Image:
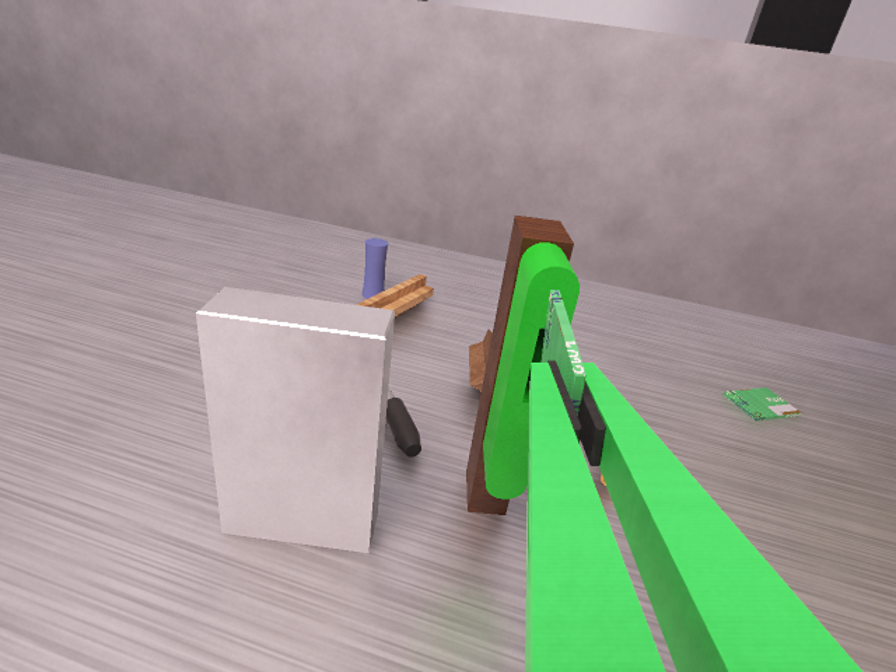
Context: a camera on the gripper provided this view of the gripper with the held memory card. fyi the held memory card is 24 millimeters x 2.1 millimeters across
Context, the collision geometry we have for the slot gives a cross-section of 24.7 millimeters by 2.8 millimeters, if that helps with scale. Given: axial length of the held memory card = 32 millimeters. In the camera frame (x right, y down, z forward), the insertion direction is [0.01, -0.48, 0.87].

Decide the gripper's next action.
Swing the held memory card's rear end 2.3 degrees right and 4.9 degrees towards the camera, pivoting on its leading end. Turn it 7.2 degrees clockwise, as seen from its rear end. Shift the held memory card 5.9 mm left and 15.8 mm away from the camera. Then guide it straight in.
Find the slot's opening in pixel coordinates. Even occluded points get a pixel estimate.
x=535, y=367
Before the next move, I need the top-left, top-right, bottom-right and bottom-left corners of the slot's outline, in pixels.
x=539, y=328, x=550, y=329, x=531, y=403, x=521, y=402
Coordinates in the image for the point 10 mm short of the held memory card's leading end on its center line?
x=555, y=356
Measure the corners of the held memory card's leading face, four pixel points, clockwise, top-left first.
x=549, y=289, x=559, y=289, x=548, y=370, x=540, y=370
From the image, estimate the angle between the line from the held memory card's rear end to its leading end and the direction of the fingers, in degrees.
8.9 degrees
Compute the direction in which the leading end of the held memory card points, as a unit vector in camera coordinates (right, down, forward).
[0.02, -0.56, 0.83]
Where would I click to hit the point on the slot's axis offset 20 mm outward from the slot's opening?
x=546, y=411
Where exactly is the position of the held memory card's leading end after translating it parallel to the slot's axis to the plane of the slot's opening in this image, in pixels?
x=542, y=313
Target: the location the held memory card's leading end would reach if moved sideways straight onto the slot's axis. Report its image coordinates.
x=540, y=388
